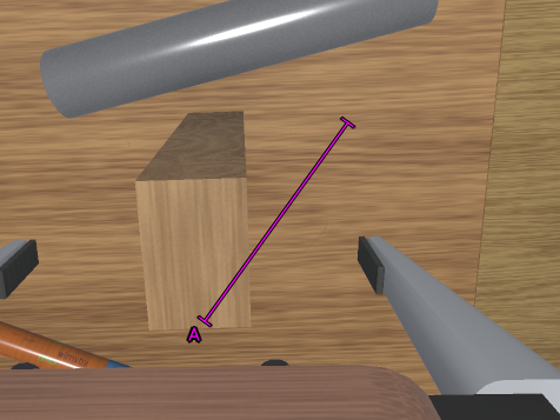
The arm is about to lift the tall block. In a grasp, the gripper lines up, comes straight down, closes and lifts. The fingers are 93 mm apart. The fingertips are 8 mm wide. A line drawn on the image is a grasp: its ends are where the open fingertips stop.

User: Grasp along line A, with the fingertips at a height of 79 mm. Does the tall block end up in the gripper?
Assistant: No
